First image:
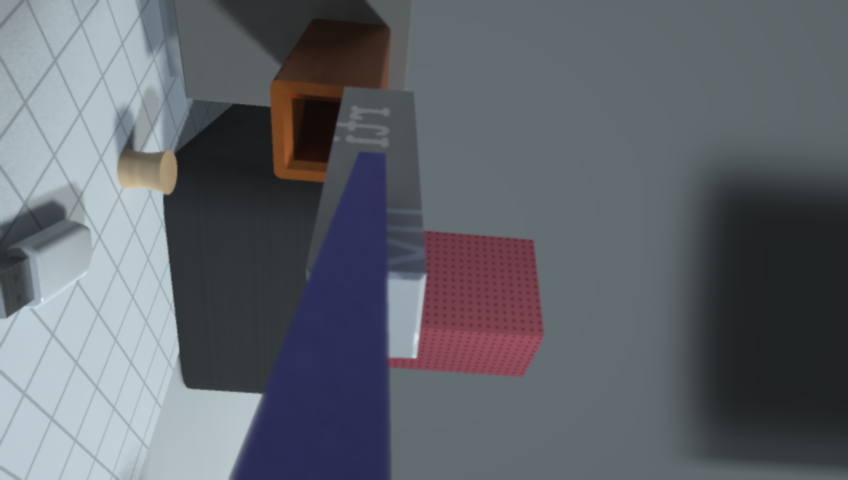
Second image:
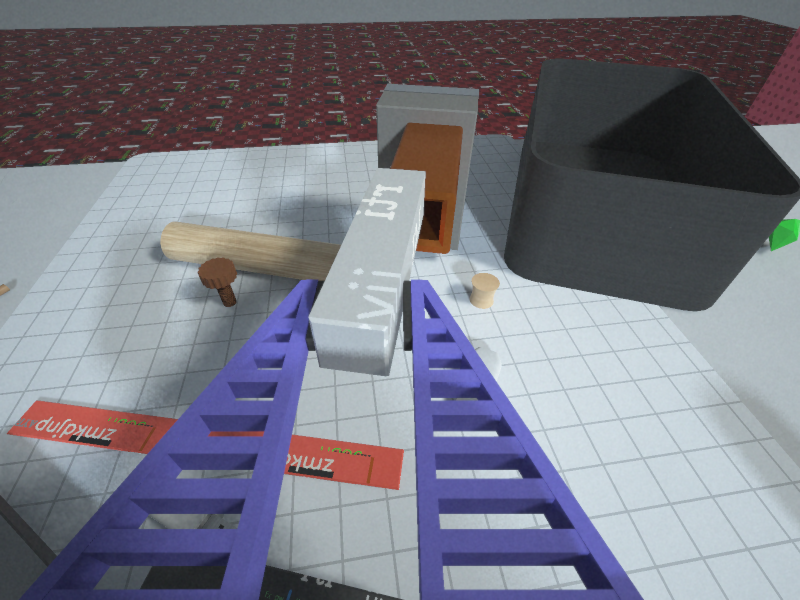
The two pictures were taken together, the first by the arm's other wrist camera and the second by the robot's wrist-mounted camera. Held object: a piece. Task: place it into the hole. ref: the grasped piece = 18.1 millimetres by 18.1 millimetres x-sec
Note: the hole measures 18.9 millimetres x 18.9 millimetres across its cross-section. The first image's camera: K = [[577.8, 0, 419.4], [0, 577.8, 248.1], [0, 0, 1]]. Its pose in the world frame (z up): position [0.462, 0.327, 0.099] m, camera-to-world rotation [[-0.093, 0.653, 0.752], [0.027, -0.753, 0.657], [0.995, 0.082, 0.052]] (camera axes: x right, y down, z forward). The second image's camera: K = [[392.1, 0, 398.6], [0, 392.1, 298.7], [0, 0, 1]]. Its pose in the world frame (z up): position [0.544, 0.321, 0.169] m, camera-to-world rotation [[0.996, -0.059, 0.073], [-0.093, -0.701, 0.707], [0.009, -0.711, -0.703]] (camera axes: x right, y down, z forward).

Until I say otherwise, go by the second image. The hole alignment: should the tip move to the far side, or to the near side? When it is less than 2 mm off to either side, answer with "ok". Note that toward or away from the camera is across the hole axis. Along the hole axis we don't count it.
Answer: far side
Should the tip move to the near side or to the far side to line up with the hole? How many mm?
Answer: 13.1 mm to the far side
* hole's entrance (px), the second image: [417, 222]
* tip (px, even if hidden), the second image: [401, 191]
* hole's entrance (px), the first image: [325, 135]
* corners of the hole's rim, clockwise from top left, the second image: [394, 200], [442, 204], [438, 243], [394, 239]
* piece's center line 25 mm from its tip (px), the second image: [390, 225]
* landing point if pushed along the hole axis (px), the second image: [401, 189]
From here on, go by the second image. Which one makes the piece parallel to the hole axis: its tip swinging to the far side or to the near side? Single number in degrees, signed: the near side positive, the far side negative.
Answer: +2
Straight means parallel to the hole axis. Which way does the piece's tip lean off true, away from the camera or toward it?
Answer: Away
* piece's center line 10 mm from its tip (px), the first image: [376, 135]
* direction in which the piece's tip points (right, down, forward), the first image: [-0.03, -0.57, 0.82]
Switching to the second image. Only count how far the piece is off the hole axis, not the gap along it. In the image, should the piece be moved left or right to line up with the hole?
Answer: Right
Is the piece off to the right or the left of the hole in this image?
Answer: The left
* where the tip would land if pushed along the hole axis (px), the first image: [378, 118]
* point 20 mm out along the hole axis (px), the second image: [410, 252]
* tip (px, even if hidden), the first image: [378, 120]
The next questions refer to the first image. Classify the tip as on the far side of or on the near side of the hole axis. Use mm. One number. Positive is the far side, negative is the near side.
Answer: -9.4
